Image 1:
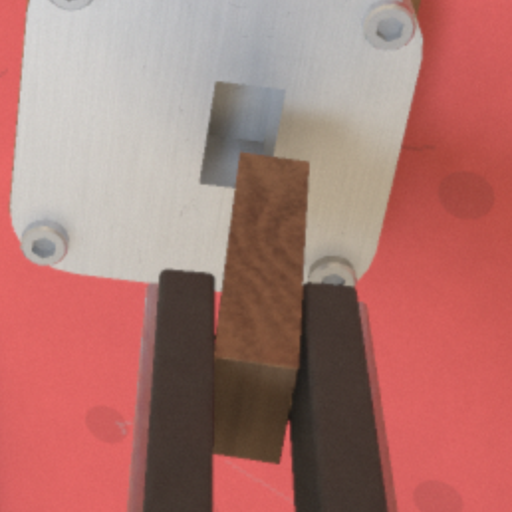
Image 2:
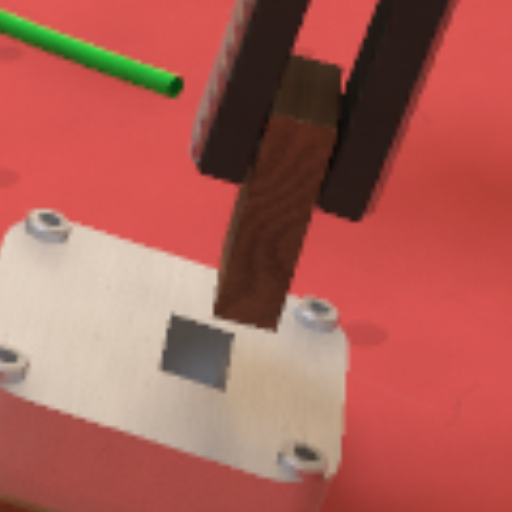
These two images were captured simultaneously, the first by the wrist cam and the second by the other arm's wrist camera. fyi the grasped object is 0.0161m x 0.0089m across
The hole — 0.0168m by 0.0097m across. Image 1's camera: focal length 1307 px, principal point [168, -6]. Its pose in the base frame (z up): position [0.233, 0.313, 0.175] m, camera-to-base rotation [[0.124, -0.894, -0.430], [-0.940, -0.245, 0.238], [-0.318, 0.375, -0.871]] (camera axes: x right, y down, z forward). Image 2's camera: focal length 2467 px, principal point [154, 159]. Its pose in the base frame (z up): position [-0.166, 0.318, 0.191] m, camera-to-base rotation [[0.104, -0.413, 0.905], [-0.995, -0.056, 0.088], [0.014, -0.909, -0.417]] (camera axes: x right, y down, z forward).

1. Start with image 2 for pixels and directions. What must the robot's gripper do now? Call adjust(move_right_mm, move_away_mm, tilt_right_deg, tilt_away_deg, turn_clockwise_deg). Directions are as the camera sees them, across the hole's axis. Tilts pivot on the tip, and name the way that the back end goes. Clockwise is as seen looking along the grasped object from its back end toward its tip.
adjust(-3.6, 1.4, 3, 9, 2)
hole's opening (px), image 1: [241, 137]
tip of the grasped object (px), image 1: [267, 202]
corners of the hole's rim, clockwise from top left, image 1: [215, 80], [285, 89], [266, 192], [198, 183]
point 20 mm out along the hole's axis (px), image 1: [243, 222]
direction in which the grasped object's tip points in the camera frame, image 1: [0.13, -0.54, 0.83]
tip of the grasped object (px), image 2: [248, 290]
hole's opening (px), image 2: [197, 351]
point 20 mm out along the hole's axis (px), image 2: [241, 232]
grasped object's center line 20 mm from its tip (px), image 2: [282, 174]
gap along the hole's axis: 12.6 mm
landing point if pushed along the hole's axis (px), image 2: [220, 365]
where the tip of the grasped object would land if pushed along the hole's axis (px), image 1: [264, 151]

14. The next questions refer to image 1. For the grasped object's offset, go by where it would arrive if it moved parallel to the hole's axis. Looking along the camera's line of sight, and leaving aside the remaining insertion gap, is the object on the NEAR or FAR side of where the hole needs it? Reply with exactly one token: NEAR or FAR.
FAR

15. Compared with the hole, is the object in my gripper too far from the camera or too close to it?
It's too far from the camera.

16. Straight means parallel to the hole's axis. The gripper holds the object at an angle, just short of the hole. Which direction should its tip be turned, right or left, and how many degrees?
Left, 6 degrees

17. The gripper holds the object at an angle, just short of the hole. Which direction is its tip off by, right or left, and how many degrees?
Right, 6 degrees

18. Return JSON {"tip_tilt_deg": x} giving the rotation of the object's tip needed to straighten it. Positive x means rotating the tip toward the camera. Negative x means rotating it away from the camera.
{"tip_tilt_deg": -7}

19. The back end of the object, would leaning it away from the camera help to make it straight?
No
